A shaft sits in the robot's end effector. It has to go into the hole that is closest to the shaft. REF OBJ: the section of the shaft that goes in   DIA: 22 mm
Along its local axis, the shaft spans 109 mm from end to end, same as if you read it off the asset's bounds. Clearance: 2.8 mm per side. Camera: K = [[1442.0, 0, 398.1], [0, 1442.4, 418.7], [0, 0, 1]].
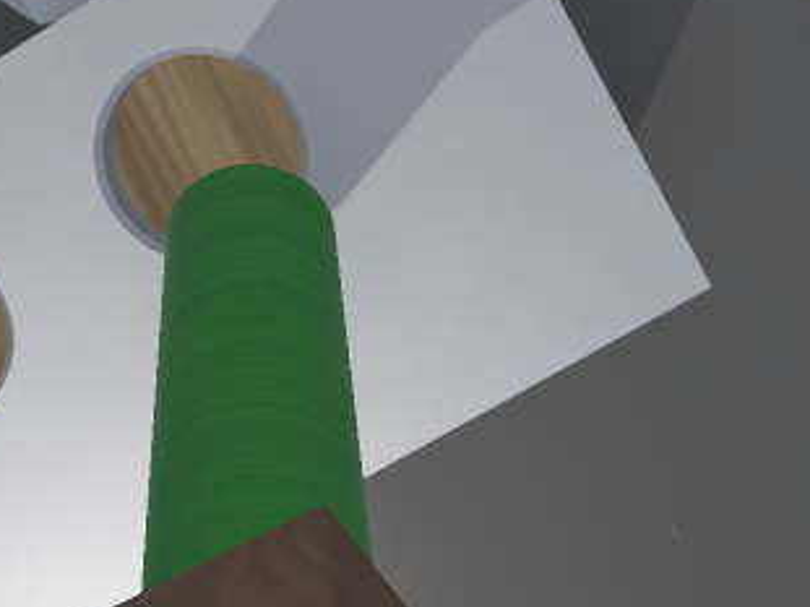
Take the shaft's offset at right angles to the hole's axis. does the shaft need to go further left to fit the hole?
yes
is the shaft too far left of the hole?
no
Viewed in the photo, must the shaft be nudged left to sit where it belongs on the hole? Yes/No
Yes
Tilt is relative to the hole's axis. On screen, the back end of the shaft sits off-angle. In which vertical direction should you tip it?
Up
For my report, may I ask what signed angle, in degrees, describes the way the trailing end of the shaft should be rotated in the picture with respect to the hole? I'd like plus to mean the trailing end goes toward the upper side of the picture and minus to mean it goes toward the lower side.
+20°
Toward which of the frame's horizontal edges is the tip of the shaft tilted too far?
Toward the top edge
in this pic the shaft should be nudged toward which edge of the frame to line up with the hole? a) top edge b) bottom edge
a
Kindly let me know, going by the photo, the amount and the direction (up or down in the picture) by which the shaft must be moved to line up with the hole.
Up, 8.9 mm
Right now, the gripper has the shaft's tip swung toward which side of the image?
Left
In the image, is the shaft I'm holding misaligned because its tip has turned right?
No
